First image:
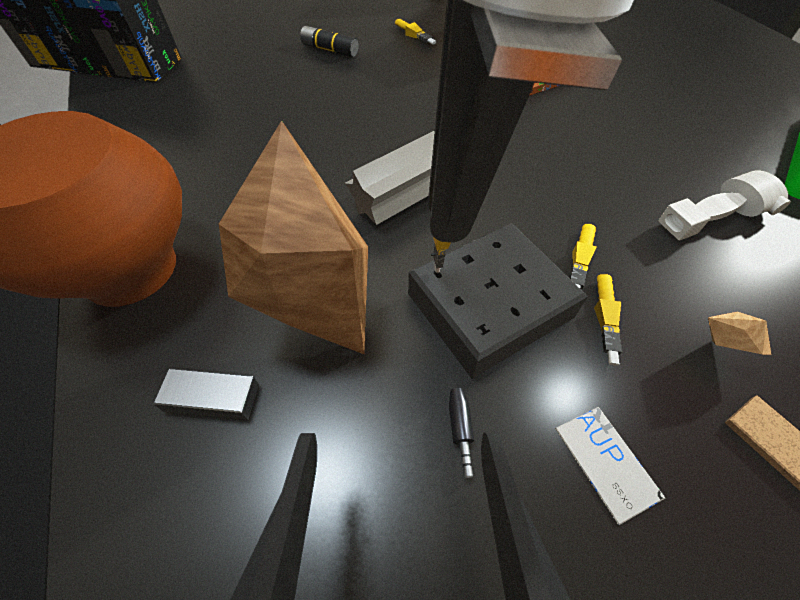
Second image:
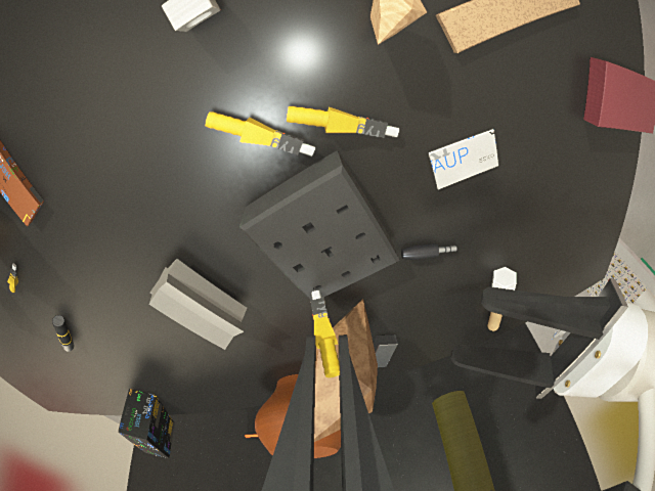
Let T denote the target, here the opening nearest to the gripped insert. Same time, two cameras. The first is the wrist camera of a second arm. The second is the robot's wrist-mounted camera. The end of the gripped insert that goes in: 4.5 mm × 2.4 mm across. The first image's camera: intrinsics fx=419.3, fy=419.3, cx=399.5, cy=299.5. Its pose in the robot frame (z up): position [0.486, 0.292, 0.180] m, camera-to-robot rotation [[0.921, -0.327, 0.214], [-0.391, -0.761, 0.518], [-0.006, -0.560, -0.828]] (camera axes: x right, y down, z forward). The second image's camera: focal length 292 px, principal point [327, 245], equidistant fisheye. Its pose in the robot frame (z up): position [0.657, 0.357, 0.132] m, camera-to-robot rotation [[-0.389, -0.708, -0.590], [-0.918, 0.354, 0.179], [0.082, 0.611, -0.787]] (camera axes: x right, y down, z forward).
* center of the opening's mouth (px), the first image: [437, 274]
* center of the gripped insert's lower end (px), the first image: [436, 268]
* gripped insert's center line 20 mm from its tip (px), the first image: [440, 243]
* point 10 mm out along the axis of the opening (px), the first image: [439, 260]
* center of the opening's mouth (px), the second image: [317, 287]
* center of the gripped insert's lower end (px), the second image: [315, 292]
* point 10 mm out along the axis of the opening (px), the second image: [318, 301]
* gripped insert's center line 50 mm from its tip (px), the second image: [333, 373]
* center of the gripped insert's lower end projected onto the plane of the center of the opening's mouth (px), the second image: [315, 288]
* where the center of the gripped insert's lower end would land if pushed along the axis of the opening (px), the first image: [436, 272]
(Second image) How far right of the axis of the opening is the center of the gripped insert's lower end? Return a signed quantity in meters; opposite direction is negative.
-0.0012
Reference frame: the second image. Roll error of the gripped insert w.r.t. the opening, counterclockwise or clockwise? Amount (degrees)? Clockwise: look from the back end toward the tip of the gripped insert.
Unclear from this view: probably between 34.0 degrees clockwise and 4.0 degrees clockwise. A closer look or another angle would help.
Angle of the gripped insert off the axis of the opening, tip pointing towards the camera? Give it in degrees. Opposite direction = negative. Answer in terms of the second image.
-0.6
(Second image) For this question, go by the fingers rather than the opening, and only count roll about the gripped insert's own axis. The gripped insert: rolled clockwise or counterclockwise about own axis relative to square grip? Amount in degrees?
Unclear from this view: probably between 1.0 degrees counterclockwise and 30.0 degrees counterclockwise. I'd look again from closer, or from another side.
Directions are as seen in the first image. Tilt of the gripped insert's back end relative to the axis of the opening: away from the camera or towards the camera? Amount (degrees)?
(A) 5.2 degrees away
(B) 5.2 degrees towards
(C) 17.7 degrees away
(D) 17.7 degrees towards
B
